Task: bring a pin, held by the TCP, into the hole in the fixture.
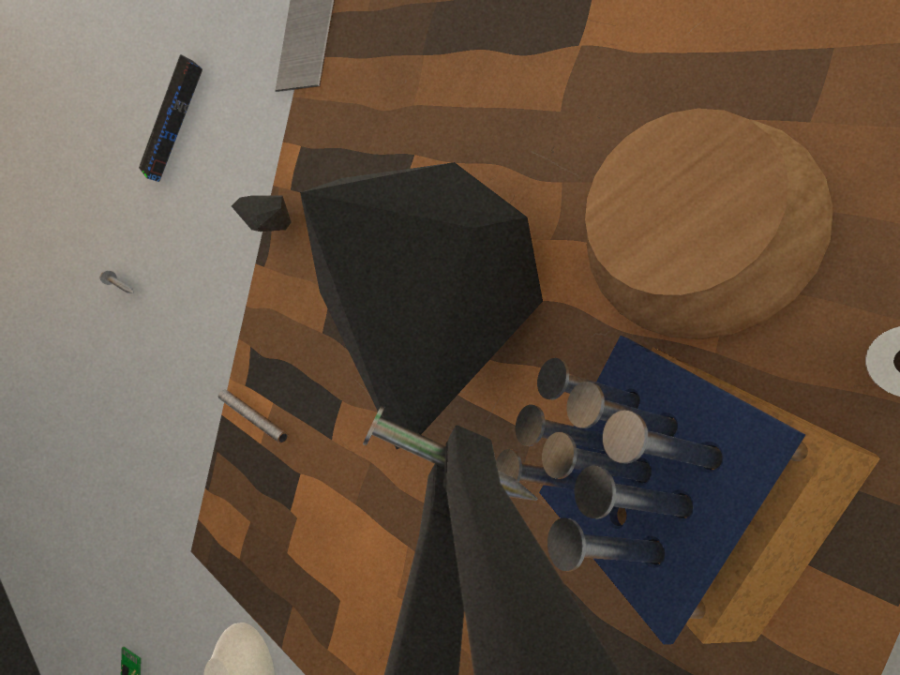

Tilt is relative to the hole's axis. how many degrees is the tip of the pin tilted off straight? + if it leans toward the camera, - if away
+21°

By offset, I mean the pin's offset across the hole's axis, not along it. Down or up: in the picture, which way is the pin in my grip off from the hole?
up

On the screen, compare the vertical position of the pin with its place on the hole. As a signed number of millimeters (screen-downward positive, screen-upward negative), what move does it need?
+1.0 mm

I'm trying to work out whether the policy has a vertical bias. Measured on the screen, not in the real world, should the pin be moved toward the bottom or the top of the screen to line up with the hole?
Bottom

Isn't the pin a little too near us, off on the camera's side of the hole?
No

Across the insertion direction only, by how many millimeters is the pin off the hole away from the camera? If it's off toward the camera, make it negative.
+0.7 mm

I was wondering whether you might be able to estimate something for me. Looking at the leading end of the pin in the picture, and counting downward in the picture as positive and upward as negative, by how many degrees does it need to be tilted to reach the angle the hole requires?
-16°

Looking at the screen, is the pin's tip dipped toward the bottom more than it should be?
Yes
